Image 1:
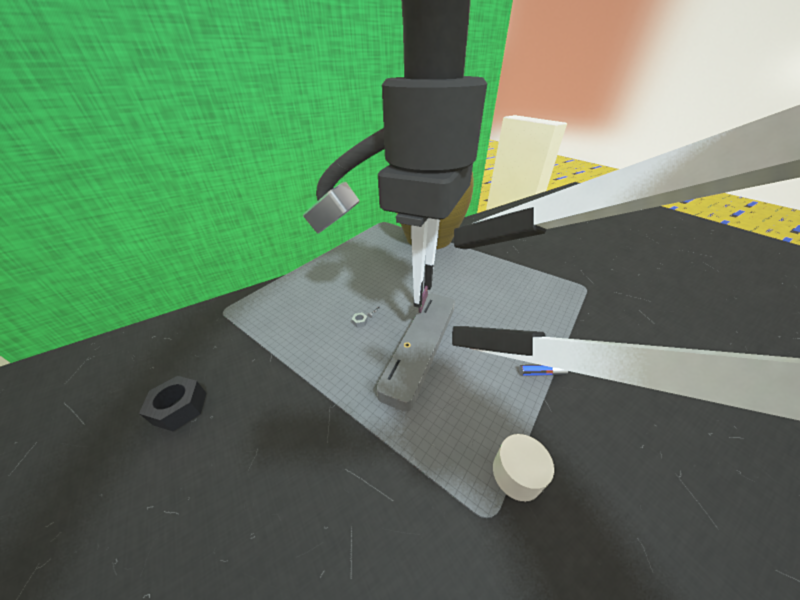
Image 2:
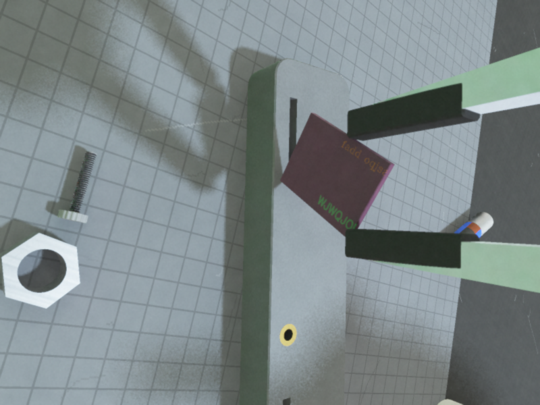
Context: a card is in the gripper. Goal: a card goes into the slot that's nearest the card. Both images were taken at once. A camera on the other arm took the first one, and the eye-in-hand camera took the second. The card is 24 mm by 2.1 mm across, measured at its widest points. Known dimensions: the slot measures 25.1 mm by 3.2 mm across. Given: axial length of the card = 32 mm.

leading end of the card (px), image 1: [423, 303]
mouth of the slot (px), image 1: [428, 306]
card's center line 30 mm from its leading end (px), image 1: [422, 296]
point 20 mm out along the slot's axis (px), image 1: [428, 293]
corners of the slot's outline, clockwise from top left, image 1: [430, 299], [432, 300], [425, 313], [423, 312]
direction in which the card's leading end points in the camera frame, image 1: [0.11, 0.27, 0.96]
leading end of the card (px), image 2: [296, 147]
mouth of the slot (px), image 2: [292, 134]
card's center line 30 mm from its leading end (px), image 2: [365, 199]
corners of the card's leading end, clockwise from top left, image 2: [310, 112], [315, 113], [284, 180], [279, 180]
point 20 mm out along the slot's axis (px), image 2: [336, 124]
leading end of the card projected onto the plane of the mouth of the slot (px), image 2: [283, 150]
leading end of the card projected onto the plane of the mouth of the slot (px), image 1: [423, 308]

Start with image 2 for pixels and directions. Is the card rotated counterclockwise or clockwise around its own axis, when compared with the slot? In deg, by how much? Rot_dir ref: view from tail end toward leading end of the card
0 degrees

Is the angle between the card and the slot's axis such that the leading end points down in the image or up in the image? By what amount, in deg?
up, 35 degrees

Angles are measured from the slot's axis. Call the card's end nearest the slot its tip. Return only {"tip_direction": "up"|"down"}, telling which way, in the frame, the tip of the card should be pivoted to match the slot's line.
{"tip_direction": "down"}

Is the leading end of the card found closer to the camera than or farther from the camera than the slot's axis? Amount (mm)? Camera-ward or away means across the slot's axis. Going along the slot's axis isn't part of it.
closer, 5.3 mm

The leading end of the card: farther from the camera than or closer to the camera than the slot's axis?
closer

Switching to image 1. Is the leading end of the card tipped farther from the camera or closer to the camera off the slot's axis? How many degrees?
farther, 35 degrees

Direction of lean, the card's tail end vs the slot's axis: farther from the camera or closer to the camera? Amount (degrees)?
closer, 35 degrees

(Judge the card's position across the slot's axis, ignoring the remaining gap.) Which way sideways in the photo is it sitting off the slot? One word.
left
